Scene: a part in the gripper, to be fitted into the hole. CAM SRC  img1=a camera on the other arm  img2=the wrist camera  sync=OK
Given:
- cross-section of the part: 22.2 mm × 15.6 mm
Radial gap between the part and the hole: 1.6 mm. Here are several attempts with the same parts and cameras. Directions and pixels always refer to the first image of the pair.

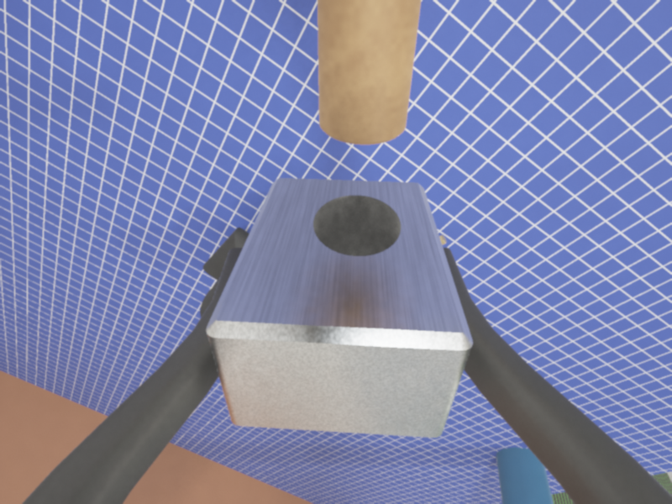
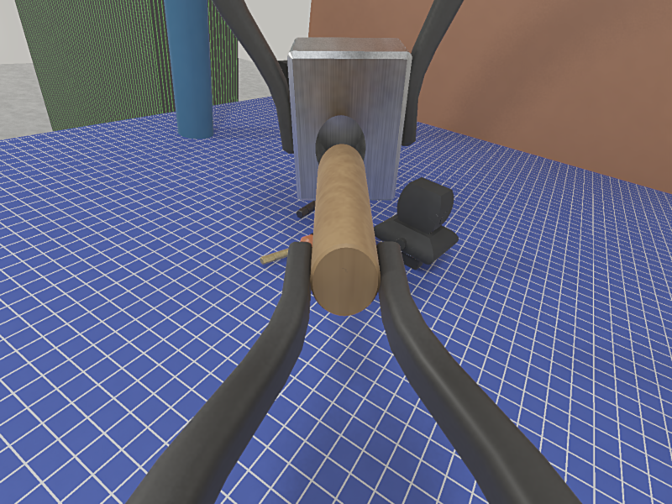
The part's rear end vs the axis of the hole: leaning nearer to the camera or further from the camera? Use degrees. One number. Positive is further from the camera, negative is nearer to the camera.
0
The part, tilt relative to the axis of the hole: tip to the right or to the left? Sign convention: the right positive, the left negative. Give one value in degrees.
0
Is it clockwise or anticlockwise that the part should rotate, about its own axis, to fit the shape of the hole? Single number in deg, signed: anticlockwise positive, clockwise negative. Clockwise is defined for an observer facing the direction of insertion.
0
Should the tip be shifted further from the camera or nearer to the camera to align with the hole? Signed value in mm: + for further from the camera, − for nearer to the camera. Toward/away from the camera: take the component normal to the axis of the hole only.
0.0
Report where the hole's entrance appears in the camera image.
(357, 221)

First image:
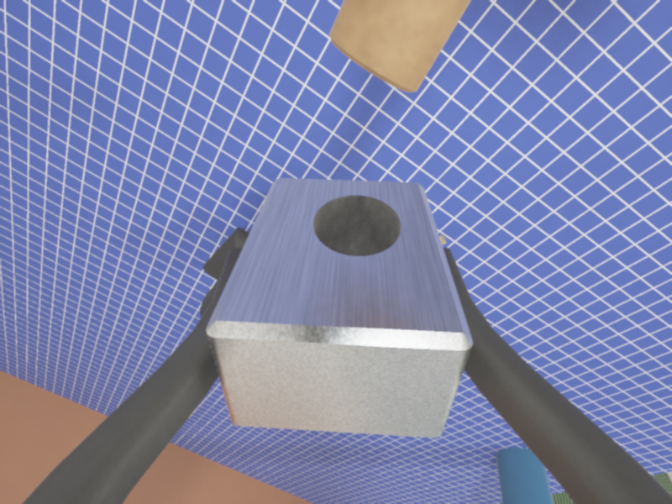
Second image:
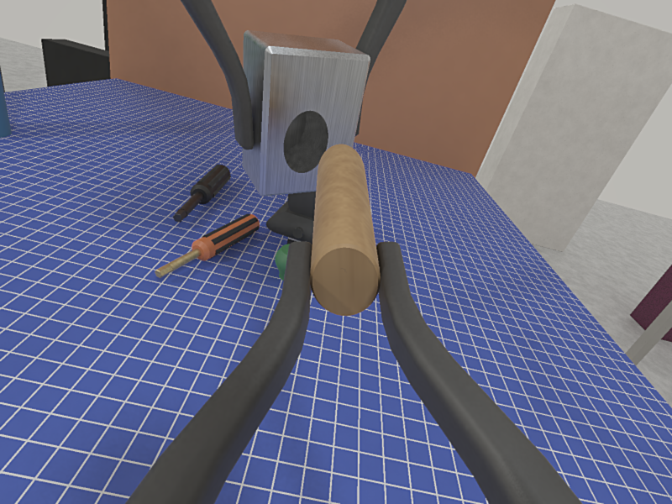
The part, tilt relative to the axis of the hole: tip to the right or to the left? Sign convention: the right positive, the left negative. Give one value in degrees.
-26
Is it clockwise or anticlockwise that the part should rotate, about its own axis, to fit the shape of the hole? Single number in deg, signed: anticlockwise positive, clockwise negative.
-13
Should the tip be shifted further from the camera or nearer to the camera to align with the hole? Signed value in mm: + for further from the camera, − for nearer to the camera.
2.3
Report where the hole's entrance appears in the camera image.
(357, 221)

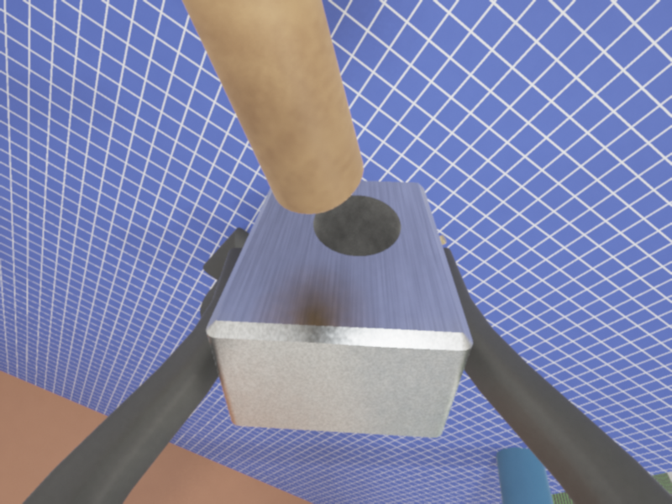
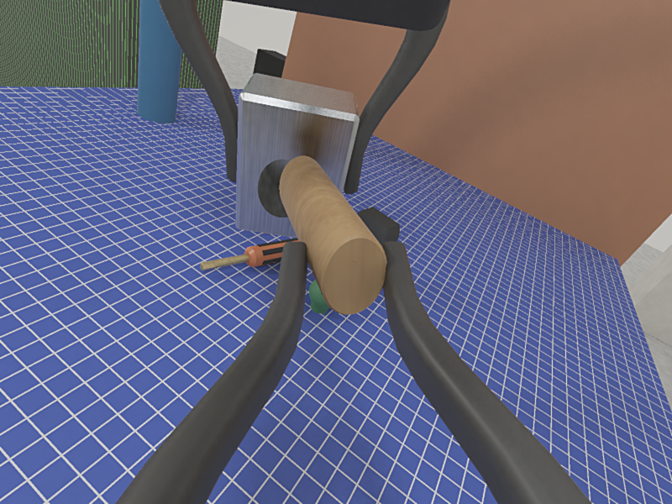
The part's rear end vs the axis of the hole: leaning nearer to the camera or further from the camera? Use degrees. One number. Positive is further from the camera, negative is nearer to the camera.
-8
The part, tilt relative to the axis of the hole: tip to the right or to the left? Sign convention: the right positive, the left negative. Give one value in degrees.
16
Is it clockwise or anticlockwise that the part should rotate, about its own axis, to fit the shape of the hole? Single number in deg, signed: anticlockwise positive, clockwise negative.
-11
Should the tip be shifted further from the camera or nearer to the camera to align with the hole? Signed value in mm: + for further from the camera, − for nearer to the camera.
10.7
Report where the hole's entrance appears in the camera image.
(357, 221)

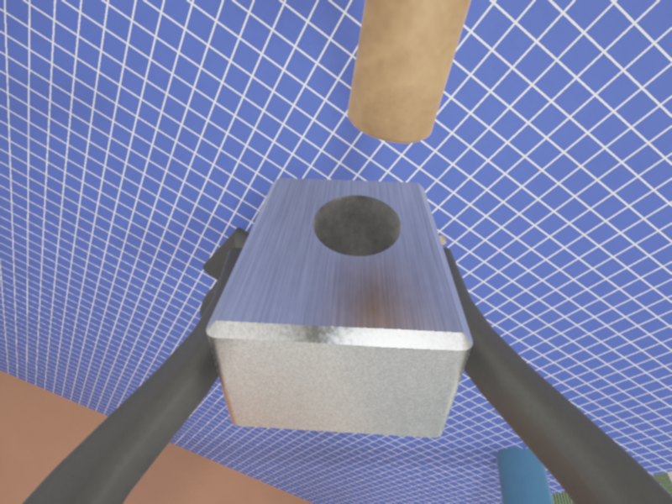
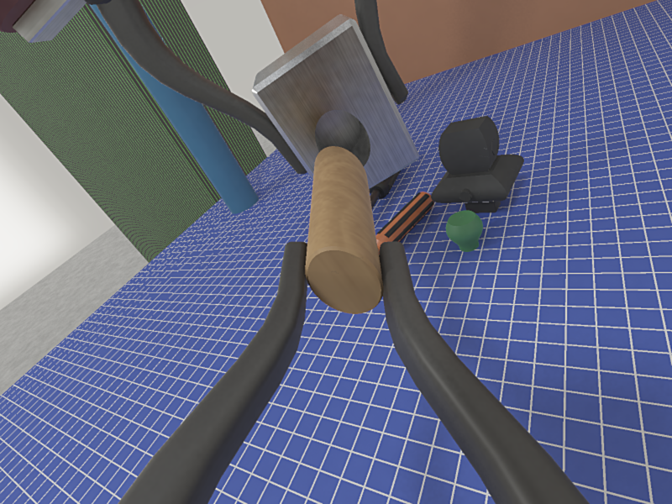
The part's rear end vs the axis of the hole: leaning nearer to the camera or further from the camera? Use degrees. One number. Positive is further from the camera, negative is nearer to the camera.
0
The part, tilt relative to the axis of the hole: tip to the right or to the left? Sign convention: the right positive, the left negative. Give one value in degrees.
-8
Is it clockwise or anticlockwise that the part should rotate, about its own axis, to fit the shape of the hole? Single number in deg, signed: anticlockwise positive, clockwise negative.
1
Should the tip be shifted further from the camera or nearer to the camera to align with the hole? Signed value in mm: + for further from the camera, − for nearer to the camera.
-1.6
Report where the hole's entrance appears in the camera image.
(357, 221)

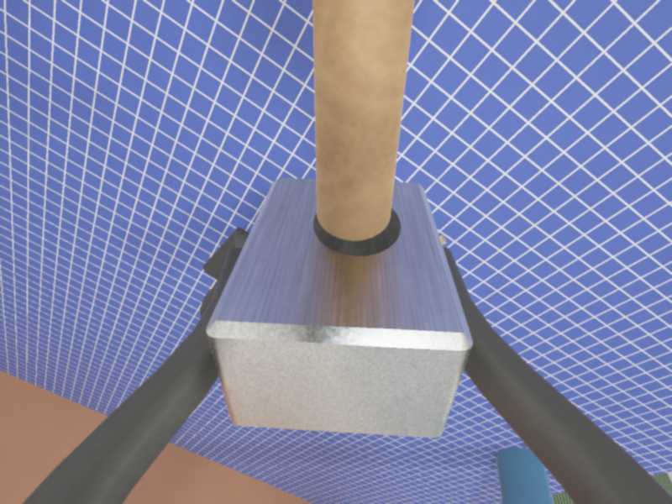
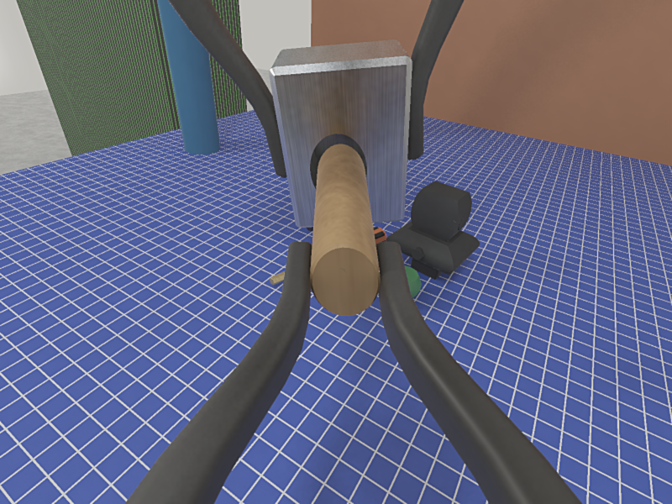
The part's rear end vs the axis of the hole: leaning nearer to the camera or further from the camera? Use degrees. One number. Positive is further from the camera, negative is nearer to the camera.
0
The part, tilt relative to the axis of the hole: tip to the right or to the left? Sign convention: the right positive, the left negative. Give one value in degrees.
0
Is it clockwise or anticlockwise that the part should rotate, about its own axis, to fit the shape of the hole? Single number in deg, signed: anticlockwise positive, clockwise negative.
0
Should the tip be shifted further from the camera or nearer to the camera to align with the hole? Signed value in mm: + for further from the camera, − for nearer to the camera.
-1.0
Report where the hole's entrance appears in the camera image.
(357, 221)

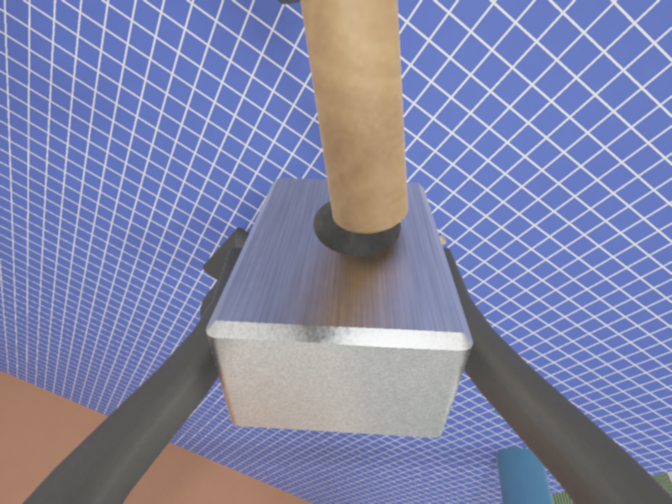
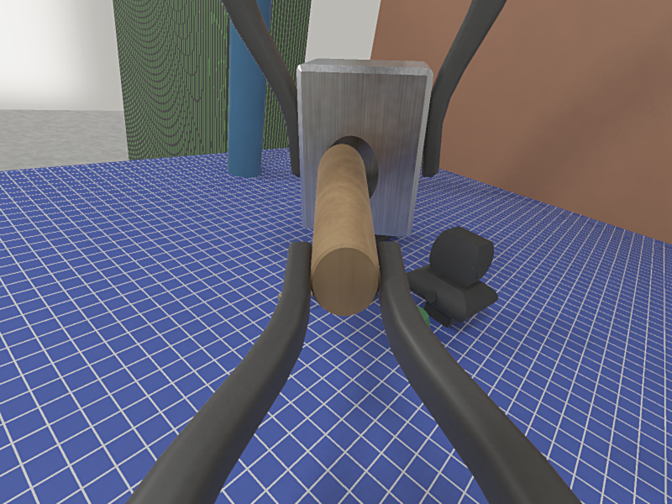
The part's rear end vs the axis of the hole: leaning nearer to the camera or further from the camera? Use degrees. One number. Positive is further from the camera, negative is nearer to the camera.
7
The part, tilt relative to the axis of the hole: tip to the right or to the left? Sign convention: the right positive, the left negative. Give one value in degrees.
9
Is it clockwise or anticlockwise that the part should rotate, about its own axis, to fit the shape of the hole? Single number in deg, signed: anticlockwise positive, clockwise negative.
0
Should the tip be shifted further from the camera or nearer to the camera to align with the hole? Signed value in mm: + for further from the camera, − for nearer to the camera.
0.1
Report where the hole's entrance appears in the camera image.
(357, 221)
